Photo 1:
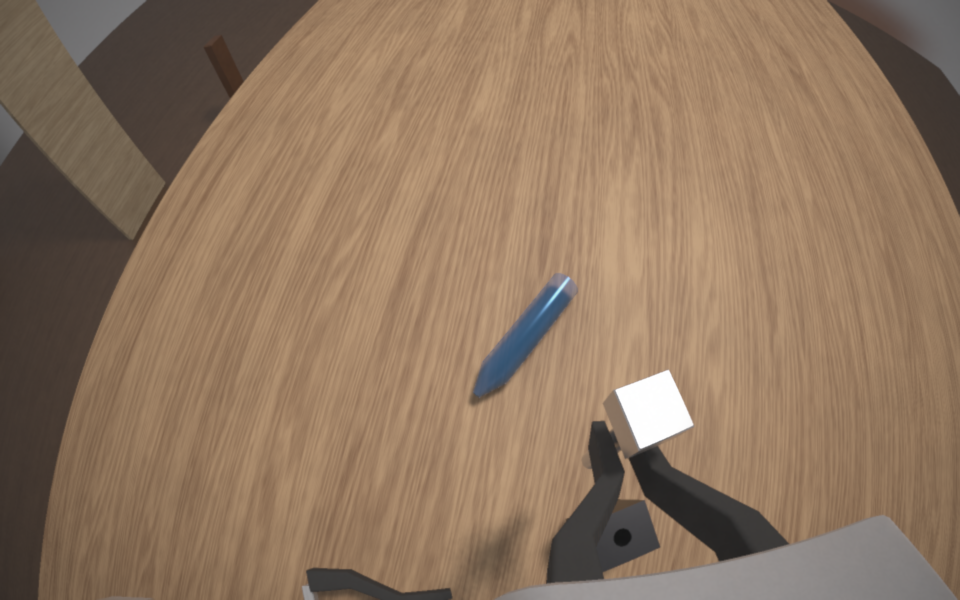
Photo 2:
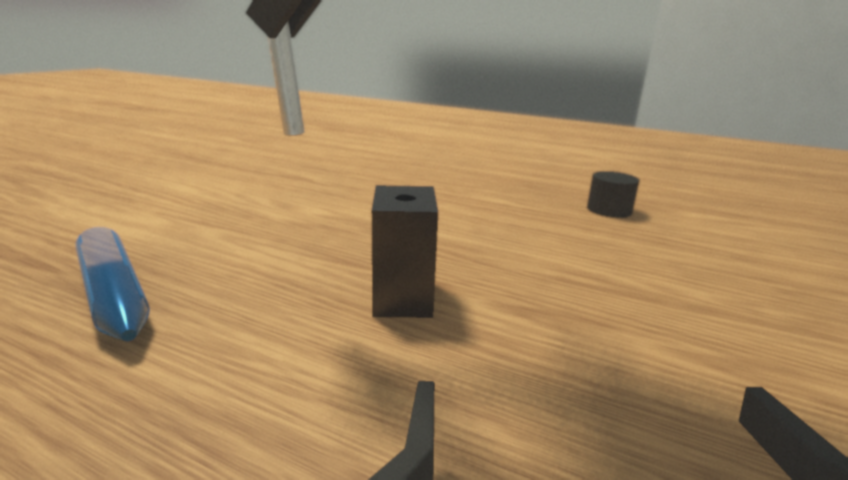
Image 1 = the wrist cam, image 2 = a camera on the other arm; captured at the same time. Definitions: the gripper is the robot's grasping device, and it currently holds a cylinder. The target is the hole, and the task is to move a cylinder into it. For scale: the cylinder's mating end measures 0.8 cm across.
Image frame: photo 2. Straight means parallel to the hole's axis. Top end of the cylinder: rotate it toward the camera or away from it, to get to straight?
Toward
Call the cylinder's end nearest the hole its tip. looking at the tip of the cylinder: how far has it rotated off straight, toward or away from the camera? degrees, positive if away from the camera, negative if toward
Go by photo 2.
-2°
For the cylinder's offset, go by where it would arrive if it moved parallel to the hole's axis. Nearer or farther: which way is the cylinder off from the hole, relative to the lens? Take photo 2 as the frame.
Nearer
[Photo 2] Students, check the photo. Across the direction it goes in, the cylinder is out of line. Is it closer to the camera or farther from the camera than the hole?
Closer
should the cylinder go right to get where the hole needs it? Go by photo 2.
yes
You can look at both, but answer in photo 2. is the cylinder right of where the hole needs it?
no
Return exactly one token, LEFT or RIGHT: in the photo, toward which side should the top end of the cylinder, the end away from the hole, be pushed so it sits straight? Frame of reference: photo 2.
RIGHT
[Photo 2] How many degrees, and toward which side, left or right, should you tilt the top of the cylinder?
5 degrees, right
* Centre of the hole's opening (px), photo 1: [622, 537]
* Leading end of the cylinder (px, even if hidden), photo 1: [590, 460]
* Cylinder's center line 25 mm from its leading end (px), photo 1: [605, 449]
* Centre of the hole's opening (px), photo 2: [405, 197]
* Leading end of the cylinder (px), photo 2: [294, 134]
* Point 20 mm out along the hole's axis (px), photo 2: [406, 151]
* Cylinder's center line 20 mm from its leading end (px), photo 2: [285, 80]
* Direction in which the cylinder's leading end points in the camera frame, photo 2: [0.06, 0.92, 0.38]
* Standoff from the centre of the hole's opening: 28.0 mm
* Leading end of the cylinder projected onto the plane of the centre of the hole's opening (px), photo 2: [299, 203]
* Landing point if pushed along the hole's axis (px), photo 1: [577, 464]
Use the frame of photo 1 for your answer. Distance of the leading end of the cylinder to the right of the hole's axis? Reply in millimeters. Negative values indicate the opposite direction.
-21.5
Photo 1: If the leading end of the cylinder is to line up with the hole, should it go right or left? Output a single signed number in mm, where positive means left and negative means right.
-21.5
